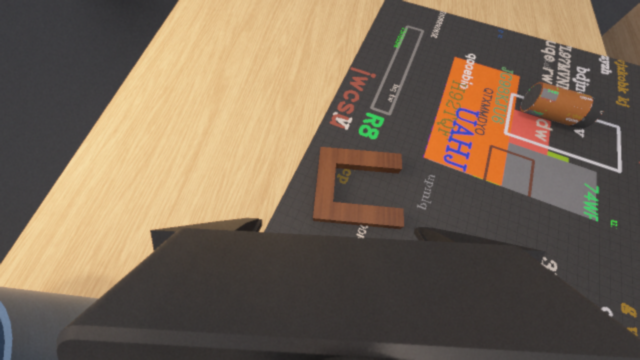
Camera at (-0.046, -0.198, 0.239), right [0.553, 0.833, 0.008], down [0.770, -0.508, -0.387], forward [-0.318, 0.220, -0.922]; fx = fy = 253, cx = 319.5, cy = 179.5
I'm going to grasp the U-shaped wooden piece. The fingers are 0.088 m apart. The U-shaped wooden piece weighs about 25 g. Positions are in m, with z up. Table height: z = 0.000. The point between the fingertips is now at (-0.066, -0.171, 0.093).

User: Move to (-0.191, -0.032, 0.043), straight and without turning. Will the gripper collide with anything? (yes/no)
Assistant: no

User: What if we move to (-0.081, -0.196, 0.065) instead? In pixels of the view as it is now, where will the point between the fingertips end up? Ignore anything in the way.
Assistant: (291, 237)

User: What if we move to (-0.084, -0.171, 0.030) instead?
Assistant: (320, 224)

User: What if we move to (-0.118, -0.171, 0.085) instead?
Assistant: (293, 165)
